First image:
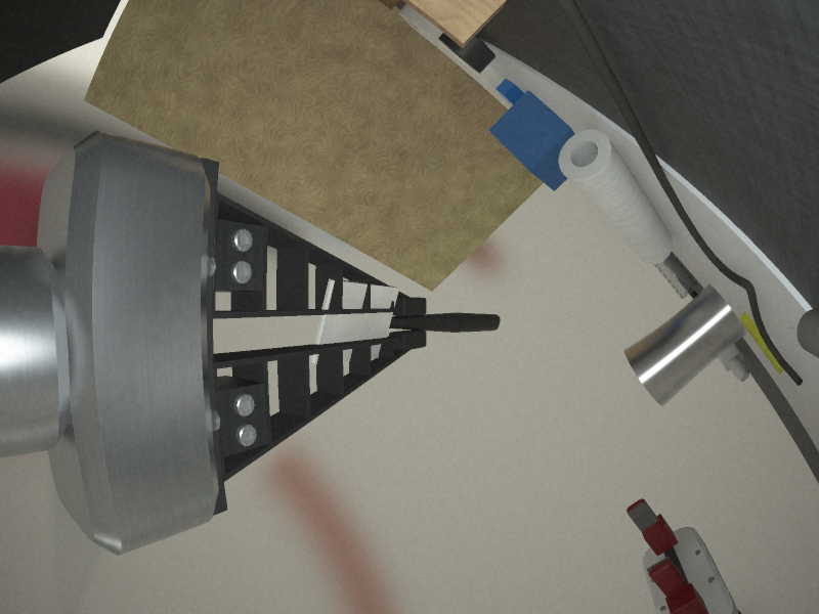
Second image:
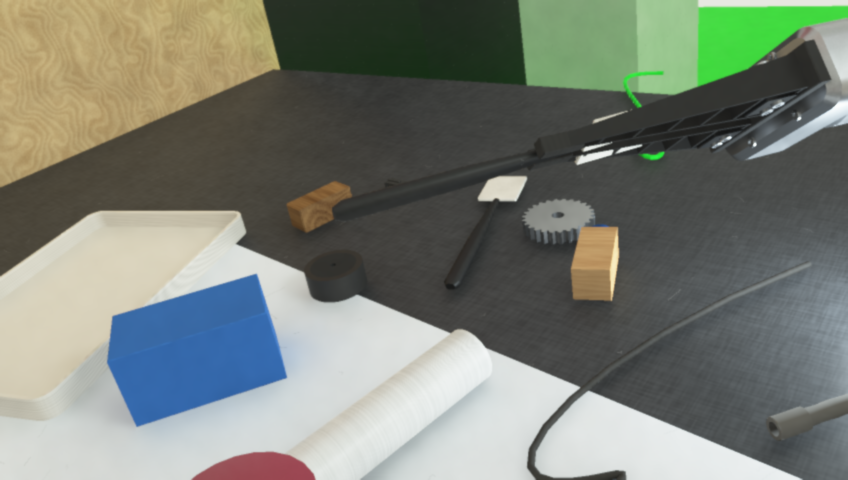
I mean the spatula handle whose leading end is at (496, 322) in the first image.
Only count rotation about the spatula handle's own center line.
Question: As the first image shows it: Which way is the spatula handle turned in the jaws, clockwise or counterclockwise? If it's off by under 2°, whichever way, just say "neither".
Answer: clockwise
